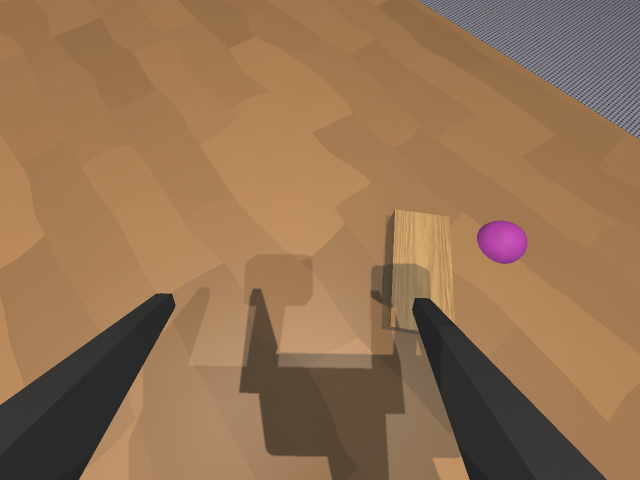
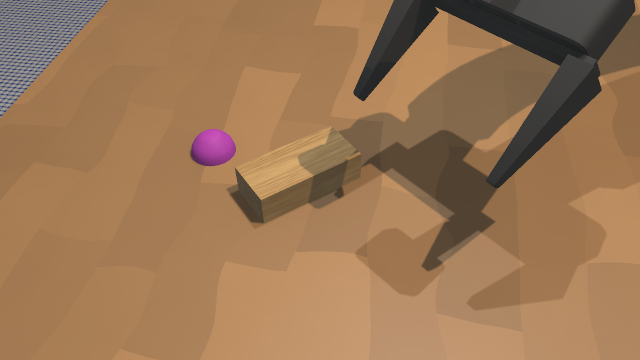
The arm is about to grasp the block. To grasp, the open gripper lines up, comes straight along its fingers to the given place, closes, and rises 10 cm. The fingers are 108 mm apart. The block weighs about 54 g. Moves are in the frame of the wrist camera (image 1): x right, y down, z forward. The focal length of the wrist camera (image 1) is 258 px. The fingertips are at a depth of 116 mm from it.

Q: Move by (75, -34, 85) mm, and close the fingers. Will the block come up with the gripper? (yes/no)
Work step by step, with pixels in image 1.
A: Open fingertips: (331, 230) and (470, 233)
Their height above the table: 17 mm
Way in: clear.
The fingers overlap it by 18 mm from their tips.
Width at the pads: 41 mm
Once gripped, the pads press on it head-on.
Weight: about 54 g
Center of mass: (416, 271)
The pads can hold that.
Answer: yes

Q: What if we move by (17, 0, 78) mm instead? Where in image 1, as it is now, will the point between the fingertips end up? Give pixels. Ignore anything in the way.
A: (326, 276)

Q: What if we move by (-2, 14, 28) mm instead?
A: (296, 314)

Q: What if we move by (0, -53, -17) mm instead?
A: (289, 174)

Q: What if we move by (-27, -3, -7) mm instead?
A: (229, 299)
